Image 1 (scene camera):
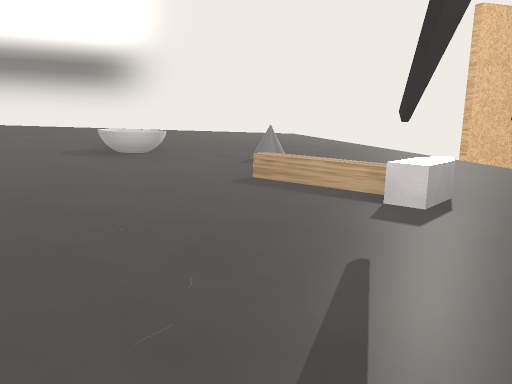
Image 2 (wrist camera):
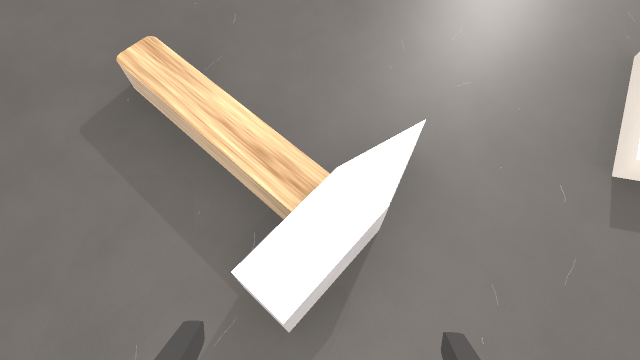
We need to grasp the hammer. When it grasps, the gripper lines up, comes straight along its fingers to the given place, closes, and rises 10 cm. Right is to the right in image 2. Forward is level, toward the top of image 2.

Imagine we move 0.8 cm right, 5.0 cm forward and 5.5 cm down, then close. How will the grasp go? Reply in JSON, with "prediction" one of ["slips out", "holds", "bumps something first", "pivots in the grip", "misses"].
{"prediction": "bumps something first"}
